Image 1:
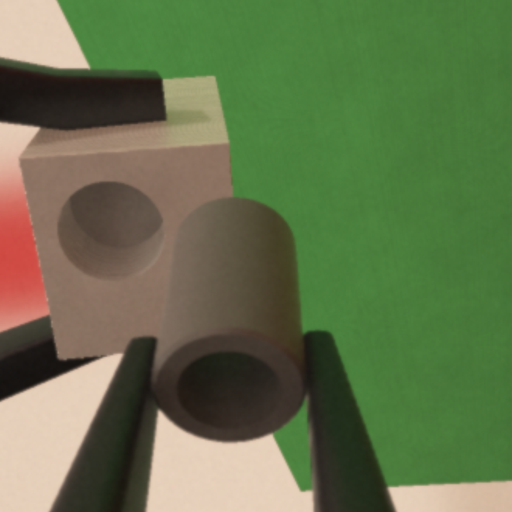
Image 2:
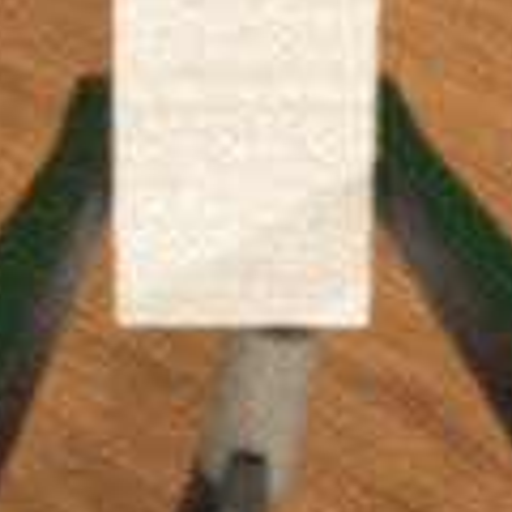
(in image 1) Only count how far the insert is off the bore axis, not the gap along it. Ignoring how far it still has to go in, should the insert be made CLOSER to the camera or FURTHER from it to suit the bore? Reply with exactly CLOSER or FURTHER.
FURTHER
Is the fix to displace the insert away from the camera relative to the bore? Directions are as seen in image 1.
Yes
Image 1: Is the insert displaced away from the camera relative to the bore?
No
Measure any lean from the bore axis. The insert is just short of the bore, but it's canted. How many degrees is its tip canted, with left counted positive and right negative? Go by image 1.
-4°
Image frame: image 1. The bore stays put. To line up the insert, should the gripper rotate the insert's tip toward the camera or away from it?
Rotate the tip 11° away from the camera.
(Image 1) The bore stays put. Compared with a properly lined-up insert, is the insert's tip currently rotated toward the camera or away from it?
The tip is rotated 11° toward the camera.
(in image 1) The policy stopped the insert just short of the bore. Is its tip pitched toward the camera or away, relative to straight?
Its tip is pitched toward the camera.
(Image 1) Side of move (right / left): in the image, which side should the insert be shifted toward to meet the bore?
Left
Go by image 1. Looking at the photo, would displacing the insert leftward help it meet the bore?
Yes
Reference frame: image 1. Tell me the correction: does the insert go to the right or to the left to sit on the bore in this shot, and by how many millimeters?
To the left, 18.6 millimeters
